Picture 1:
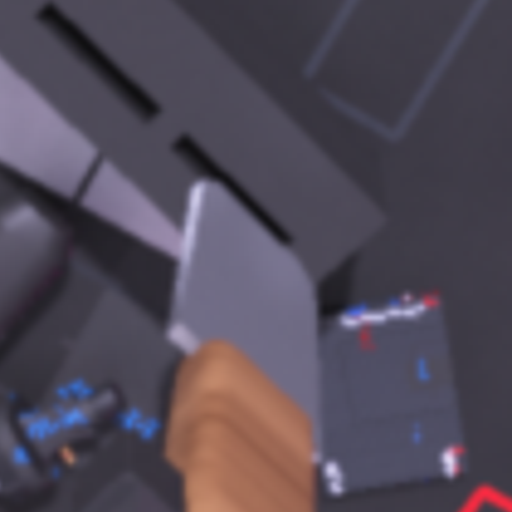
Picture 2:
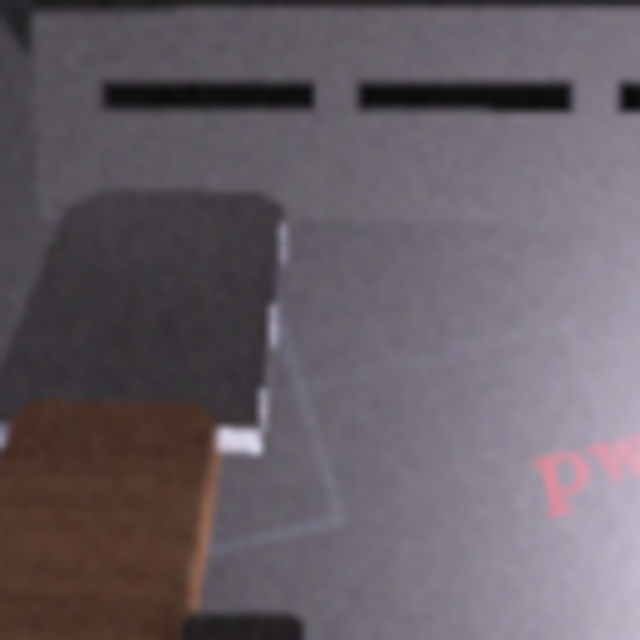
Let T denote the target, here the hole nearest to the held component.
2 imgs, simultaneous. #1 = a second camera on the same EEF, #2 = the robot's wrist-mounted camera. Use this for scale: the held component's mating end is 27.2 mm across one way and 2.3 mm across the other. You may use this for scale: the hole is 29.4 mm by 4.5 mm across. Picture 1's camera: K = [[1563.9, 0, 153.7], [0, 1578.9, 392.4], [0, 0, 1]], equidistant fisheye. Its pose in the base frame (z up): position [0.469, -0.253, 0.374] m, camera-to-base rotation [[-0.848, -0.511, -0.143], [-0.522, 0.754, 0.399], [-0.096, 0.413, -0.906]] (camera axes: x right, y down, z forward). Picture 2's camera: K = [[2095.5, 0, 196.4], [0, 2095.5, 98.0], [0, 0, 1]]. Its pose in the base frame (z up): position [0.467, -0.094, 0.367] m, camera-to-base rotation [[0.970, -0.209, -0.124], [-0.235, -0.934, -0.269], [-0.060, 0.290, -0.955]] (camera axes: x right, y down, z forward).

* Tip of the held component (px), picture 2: (181, 194)
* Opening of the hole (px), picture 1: (232, 194)
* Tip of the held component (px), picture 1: (256, 224)
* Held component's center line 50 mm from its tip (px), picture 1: (249, 338)
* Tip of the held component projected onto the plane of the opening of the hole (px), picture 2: (193, 134)
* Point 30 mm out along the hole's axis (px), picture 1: (224, 246)
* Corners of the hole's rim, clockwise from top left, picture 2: (100, 80), (314, 80), (314, 111), (101, 111)
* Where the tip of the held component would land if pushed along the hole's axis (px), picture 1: (260, 182)
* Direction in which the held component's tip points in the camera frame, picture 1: [0.08, -0.43, 0.90]
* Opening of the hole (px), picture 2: (207, 95)
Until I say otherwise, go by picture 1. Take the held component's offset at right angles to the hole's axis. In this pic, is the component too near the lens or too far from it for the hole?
Too near
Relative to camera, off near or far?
Near
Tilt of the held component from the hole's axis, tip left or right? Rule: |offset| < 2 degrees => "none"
none
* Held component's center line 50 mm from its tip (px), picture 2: (139, 355)
